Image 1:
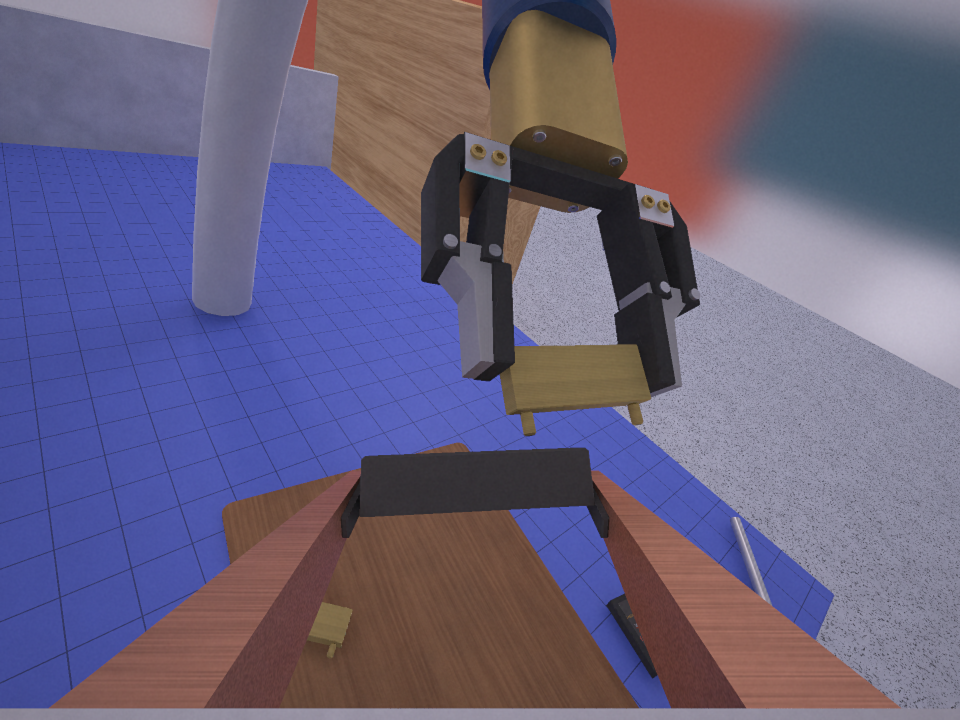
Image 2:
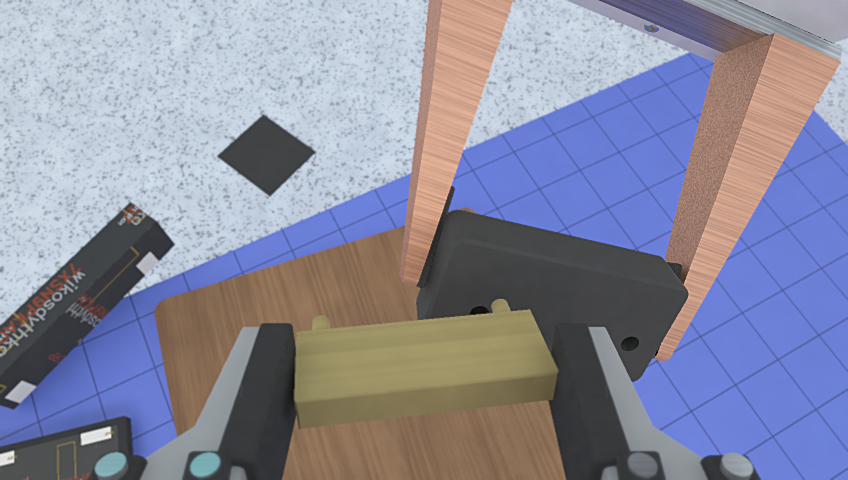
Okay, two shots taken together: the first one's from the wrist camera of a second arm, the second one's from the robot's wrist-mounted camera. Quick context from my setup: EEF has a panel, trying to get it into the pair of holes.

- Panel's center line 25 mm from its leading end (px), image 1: (571, 359)
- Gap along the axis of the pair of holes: 7.0 mm

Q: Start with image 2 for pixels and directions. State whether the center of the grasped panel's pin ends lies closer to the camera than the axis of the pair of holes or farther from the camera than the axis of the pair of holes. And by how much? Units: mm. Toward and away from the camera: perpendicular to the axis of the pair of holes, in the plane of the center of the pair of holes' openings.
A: Closer, 21.5 mm

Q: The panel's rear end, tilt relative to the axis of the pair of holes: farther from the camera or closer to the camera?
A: Farther
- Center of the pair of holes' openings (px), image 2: (556, 329)

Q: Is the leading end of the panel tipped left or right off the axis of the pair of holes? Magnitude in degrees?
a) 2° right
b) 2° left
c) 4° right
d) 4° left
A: d

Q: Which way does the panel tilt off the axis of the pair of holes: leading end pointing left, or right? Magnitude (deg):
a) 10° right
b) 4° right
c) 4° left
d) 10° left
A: c

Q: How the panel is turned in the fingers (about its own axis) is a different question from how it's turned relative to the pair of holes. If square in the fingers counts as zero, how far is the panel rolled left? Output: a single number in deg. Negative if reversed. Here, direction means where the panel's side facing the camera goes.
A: 0
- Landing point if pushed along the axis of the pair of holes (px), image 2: (410, 295)
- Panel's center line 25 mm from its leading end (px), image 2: (427, 387)
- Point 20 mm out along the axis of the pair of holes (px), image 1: (464, 395)
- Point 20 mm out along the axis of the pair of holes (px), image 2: (577, 381)
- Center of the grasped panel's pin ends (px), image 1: (587, 429)
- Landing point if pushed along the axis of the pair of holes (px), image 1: (589, 451)
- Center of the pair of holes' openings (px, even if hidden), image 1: (466, 456)
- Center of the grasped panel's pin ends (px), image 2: (411, 312)

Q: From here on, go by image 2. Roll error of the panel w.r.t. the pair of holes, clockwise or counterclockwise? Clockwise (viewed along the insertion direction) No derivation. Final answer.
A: Counterclockwise

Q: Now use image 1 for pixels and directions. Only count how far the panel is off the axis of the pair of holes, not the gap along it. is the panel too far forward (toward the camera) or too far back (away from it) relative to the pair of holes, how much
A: too far back, 6.8 mm

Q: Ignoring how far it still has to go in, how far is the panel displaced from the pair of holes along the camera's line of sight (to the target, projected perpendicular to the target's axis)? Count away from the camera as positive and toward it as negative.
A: +6.8 mm
